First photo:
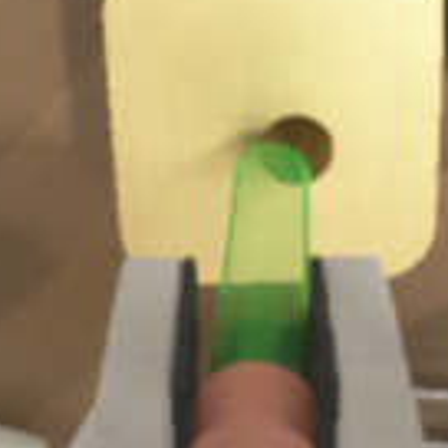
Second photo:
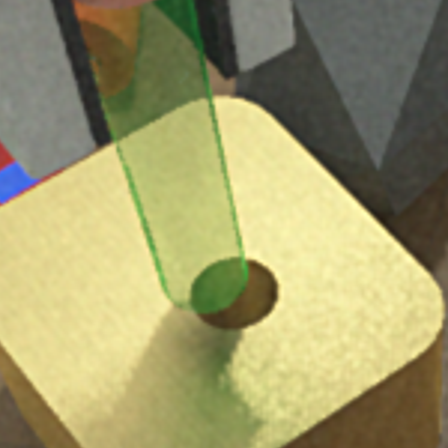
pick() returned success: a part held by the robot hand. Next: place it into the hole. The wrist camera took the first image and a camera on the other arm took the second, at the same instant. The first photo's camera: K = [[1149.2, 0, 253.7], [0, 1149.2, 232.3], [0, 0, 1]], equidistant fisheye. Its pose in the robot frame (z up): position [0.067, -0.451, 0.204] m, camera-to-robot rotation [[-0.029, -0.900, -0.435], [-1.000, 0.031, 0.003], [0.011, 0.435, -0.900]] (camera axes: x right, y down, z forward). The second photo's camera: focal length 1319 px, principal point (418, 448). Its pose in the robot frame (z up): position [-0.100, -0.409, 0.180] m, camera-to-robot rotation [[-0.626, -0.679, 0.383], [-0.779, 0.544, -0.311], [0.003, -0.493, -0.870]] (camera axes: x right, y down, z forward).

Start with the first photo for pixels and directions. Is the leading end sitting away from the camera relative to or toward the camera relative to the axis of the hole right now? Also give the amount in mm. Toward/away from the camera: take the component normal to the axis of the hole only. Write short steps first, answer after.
The first photo: leading end at (272, 172), hole at (296, 150)
The second photo: leading end at (205, 278), hole at (234, 293)
Let g be the gap along the axis, d the offset away from the first photo's camera, and s the offset to the right in the first photo
s ≈ -4.2 mm
In the first photo it looks 3.0 mm out along the axis: 0.37 g + 0.93 d + 0.03 s = 3.0
In the second photo it looks 2.5 mm out along the axis: 0.6 g - 0.69 d + 0.4 s = 2.5
Solving: g = 7.4 mm, d = 0.4 mm
Answer: away, 0.4 mm
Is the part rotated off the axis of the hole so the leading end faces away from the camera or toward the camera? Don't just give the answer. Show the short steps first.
Leading end at (272, 172)
50 mm back along its center line: (258, 371)
If it were straight, that would be at (282, 341)
The difference has a component of 28.2 px away from the camera
At about 7.3 px/mm, that's 28.2 / 7.3 = 3.9 mm
Its back end leans asin(3.9 / 50) = 4° that way, so its leading end points toward the camera
Answer: toward
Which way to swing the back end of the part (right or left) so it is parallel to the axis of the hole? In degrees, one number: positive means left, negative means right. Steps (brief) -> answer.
Leading end at (272, 172)
50 mm back along its center line: (258, 371)
If it were straight, that would be at (282, 341)
The difference has a component of 26.9 px left
At about 8.62 px/mm, that's 26.9 / 8.62 = 3.1 mm
Its back end leans asin(3.1 / 50) = 4° that way, so its leading end points right
Answer: -4
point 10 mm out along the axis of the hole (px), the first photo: (299, 174)
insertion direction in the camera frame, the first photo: [-0.01, -0.44, 0.90]
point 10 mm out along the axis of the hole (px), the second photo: (225, 247)
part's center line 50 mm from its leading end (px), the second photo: (133, 7)
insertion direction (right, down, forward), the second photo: [0.00, 0.49, 0.87]
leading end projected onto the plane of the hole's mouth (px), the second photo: (212, 311)
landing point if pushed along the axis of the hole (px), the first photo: (270, 155)
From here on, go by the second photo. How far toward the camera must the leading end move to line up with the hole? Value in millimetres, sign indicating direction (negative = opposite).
-2.4
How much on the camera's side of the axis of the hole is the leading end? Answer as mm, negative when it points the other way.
2.4
